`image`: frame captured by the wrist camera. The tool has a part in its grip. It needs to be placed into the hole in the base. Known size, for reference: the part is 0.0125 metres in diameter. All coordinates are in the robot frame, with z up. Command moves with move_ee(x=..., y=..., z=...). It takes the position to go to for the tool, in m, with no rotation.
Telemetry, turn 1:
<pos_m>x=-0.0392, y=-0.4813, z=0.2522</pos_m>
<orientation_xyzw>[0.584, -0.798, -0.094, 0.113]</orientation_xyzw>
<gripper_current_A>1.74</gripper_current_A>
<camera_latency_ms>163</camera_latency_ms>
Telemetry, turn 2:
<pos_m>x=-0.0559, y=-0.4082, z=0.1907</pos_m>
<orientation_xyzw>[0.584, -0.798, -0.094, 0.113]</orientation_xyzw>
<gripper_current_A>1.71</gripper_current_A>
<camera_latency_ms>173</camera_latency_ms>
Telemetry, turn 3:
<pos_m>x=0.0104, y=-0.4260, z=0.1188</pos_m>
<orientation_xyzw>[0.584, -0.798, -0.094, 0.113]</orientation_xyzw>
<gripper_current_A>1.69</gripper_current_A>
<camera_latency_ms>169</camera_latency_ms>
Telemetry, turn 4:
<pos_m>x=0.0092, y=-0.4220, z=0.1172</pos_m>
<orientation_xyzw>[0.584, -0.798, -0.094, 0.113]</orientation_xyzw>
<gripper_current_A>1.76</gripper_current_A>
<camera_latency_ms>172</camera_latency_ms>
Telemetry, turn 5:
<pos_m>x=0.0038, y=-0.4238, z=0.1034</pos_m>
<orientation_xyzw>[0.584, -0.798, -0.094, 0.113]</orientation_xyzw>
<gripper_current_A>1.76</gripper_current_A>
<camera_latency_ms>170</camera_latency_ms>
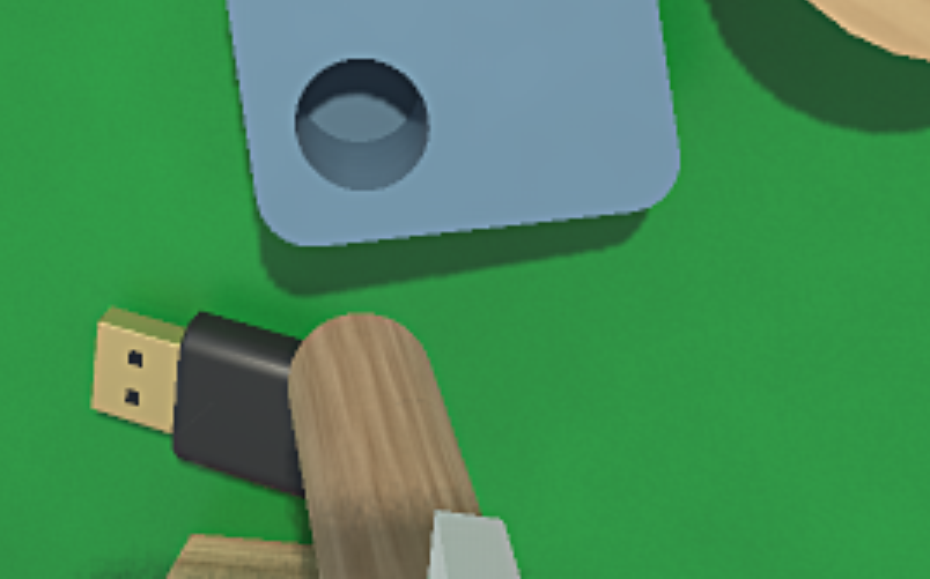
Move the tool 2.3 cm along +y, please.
move_ee(x=0.0038, y=-0.4008, z=0.1034)
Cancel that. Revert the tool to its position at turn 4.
move_ee(x=0.0092, y=-0.4220, z=0.1172)
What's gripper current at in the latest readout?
1.76 A
